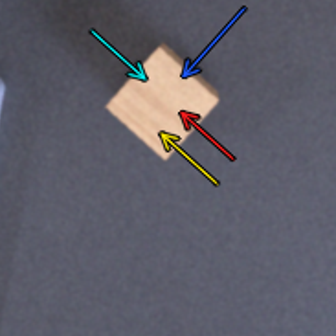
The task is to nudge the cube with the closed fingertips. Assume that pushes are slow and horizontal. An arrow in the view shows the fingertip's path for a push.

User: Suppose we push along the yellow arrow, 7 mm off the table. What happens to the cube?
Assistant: It slides, and turns clockwise by about 45° (seen from above).
